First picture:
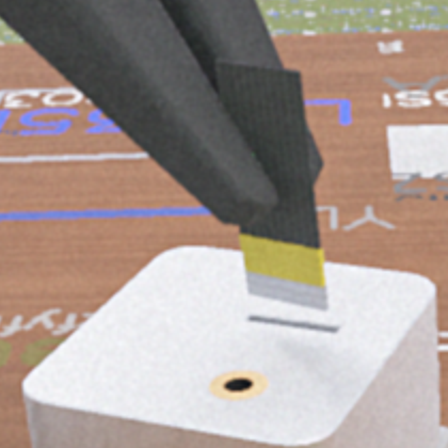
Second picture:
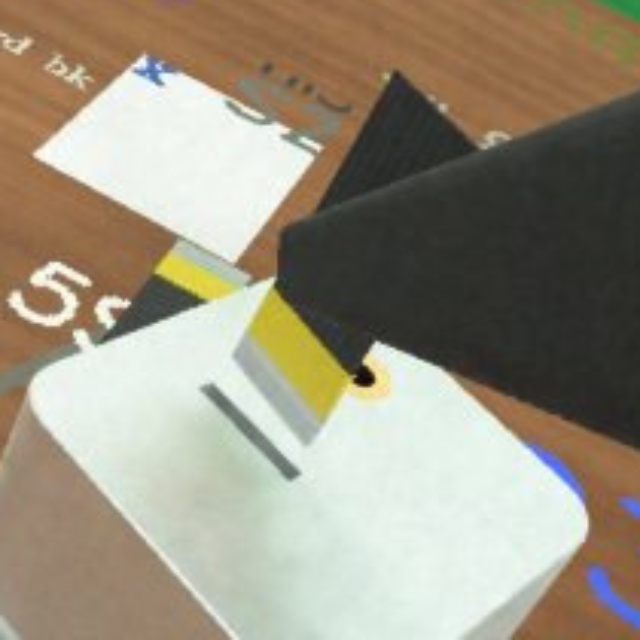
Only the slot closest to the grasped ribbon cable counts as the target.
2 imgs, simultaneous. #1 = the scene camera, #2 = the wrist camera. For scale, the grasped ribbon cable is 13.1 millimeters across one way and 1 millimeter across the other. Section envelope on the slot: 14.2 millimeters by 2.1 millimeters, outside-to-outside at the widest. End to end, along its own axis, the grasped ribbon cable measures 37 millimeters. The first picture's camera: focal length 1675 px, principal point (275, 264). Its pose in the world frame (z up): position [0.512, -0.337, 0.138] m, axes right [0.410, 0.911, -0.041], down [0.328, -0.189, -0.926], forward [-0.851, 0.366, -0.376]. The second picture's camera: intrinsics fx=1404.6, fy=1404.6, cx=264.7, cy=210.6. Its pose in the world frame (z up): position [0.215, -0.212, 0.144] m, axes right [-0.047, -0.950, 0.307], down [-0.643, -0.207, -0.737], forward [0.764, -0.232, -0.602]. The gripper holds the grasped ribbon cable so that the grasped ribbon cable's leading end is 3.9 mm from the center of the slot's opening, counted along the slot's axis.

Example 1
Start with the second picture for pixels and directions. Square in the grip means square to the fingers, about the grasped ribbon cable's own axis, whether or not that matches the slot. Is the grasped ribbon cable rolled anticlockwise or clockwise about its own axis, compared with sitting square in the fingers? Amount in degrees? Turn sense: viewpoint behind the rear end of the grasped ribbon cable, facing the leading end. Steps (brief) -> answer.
Across its leading end, its midline runs from (234, 356) to (307, 446)
Square in the fingers, that would run from (246, 355) to (294, 448)
So it's rolled about 15° anticlockwise
=> anticlockwise, 15°
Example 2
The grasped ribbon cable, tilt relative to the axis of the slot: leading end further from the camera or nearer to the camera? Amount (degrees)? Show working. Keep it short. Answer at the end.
If it were straight, the grasped ribbon cable would be seen about 50° from end-on
It's seen about 54° from end-on
Its rear end leans 54 - 50 = 4° further from the camera, so its leading end points nearer to the camera
=> nearer, 4°
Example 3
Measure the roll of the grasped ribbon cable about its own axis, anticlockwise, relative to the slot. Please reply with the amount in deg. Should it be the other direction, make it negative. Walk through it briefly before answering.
Across its leading end, its midline runs from (234, 356) to (307, 446)
Matched to the slot, that would run from (228, 357) to (313, 444)
So it's rolled about 8° clockwise
=> -8
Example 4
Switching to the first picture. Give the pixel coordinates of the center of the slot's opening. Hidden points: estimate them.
(292, 322)
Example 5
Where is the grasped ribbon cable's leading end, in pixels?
(288, 301)
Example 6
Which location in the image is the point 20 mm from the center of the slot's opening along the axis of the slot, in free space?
(282, 195)
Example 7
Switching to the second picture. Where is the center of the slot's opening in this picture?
(250, 428)
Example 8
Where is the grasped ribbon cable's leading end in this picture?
(269, 400)
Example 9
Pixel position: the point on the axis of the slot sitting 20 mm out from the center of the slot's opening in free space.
(324, 287)
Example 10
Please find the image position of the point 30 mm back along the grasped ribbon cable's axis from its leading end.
(407, 171)
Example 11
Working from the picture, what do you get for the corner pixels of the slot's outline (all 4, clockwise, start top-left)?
(199, 385), (213, 379), (303, 472), (290, 479)
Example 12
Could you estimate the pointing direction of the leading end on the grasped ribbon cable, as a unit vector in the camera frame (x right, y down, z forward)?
[-0.42, 0.77, 0.49]
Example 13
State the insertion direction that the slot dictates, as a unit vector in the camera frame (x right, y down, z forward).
[-0.36, 0.76, 0.55]
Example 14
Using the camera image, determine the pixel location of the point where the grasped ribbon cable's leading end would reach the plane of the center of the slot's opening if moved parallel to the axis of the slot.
(256, 425)
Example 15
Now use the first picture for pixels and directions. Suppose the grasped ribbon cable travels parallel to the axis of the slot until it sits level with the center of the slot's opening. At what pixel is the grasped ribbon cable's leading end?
(289, 325)
